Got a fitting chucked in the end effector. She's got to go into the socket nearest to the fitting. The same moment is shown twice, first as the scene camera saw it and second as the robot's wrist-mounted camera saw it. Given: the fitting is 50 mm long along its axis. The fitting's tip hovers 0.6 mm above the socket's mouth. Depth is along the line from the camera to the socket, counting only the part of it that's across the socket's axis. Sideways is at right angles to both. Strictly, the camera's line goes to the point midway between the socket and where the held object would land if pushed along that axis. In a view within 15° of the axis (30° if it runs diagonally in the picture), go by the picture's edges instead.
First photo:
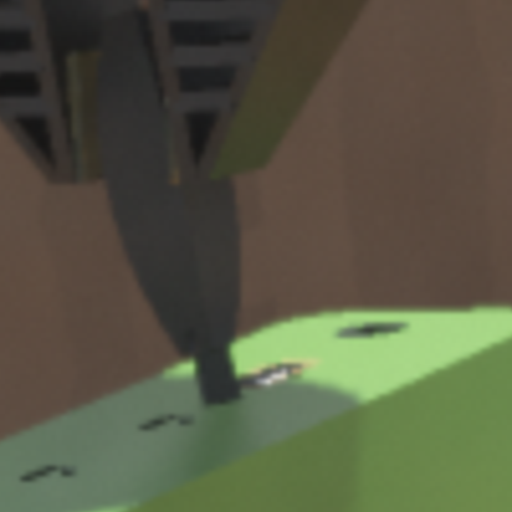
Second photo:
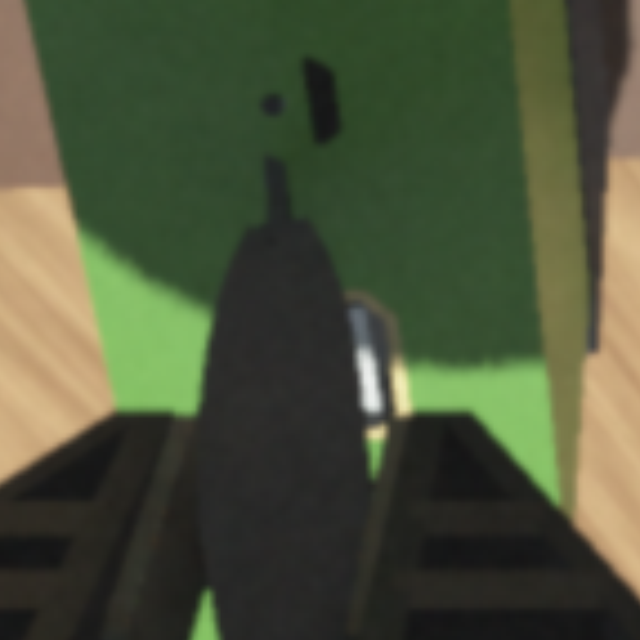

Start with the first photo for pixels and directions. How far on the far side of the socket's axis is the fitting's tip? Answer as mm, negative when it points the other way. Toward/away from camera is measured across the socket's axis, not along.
4
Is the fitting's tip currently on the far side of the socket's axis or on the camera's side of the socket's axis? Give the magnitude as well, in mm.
far side, 4 mm
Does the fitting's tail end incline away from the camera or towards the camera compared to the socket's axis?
away
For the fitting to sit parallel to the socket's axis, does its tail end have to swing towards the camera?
yes
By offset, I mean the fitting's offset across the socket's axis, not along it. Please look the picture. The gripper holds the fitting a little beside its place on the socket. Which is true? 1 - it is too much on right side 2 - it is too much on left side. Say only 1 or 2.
1
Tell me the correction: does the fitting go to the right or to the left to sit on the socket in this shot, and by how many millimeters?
To the left, 8 millimeters
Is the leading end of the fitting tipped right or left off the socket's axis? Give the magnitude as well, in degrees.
right, 7 degrees
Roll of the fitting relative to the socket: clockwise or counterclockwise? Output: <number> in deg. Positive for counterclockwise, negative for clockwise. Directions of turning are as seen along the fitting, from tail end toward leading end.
-3
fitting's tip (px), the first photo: (220, 403)
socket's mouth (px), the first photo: (157, 422)
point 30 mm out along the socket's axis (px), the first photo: (132, 181)
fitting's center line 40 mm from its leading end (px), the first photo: (147, 89)
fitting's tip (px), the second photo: (278, 186)
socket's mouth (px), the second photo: (322, 101)
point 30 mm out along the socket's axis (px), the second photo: (230, 369)
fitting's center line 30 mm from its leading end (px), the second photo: (290, 500)
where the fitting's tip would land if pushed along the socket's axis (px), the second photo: (280, 181)
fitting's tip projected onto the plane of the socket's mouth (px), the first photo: (220, 408)
